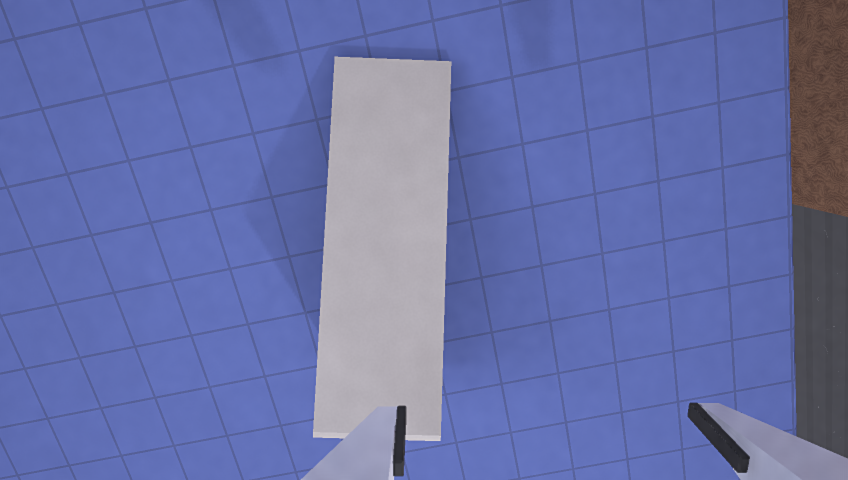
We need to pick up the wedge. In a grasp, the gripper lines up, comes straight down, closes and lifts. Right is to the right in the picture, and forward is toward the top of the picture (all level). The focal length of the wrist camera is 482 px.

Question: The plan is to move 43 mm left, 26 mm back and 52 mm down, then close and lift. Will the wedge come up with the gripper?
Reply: Yes
